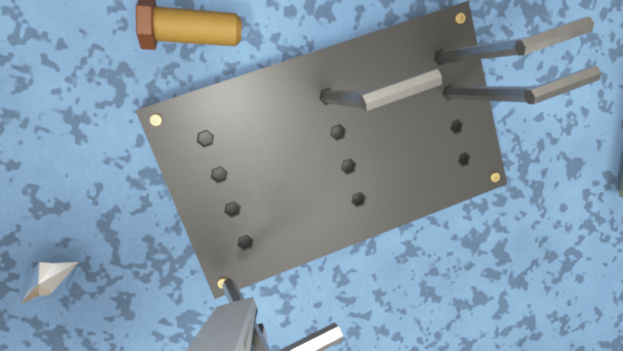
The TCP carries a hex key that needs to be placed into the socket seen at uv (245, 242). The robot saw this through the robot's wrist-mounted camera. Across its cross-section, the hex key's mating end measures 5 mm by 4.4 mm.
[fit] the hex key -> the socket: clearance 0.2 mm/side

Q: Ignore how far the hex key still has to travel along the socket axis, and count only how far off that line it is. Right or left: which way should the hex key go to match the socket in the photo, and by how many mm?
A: Right, 7.9 mm
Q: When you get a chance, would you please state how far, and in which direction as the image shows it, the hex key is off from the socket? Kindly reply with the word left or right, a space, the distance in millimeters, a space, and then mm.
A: left 7.9 mm
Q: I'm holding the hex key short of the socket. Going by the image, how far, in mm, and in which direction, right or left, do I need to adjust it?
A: 7.9 mm, right
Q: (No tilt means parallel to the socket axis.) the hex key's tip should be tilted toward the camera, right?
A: yes
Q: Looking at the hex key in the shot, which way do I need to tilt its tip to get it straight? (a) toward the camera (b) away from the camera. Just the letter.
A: a
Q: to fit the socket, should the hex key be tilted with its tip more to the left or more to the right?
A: right
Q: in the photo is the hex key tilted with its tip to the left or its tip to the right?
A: left
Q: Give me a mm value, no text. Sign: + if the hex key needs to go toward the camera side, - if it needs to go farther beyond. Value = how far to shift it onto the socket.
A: 10.9
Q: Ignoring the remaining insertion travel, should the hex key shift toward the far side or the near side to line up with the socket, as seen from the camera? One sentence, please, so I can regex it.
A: It should shift toward the near side.
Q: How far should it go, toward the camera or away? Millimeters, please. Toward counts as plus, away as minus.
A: +10.9 mm
